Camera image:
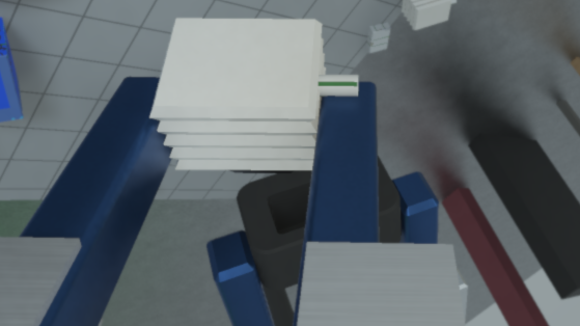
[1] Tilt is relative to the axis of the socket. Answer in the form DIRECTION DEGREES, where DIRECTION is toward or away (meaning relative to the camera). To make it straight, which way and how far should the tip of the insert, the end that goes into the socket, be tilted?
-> toward 13
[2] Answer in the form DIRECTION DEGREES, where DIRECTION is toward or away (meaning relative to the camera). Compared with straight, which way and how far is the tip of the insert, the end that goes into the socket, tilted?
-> away 13
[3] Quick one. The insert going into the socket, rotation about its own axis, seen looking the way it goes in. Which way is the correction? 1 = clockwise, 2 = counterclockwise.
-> 2
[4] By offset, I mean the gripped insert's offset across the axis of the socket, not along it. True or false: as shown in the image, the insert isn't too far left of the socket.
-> False
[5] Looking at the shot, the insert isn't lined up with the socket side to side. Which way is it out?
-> Left
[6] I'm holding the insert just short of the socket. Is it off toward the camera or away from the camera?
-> It's off toward the camera.
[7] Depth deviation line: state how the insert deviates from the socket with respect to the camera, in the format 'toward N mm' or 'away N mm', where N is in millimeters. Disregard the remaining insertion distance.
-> toward 8 mm
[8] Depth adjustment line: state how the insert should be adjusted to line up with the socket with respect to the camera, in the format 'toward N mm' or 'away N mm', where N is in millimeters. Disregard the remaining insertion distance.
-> away 8 mm
